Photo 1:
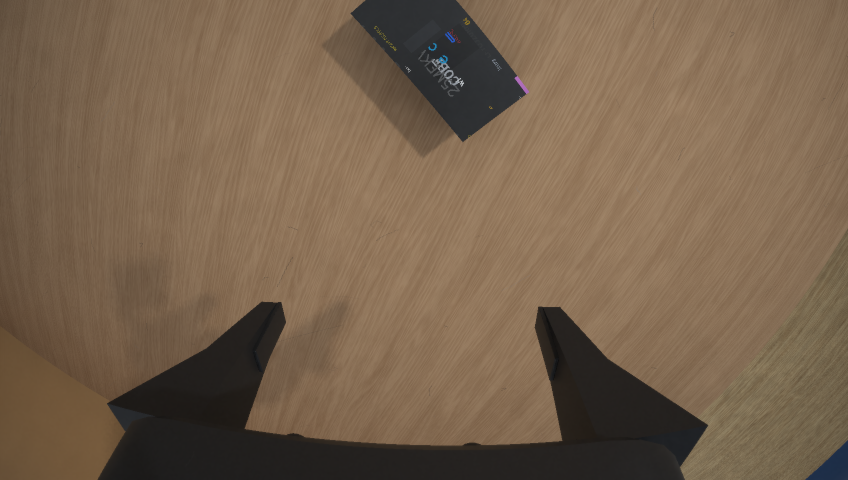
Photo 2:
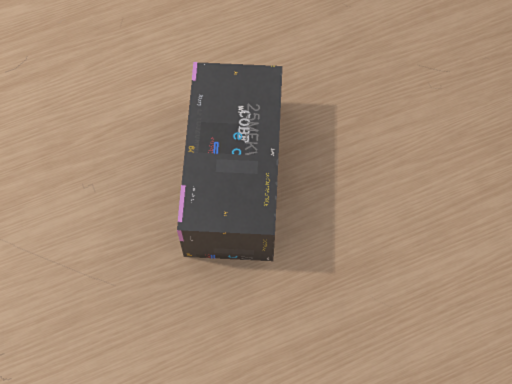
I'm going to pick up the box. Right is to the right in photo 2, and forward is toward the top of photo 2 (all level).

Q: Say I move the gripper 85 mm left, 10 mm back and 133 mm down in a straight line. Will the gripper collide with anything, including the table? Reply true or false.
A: true
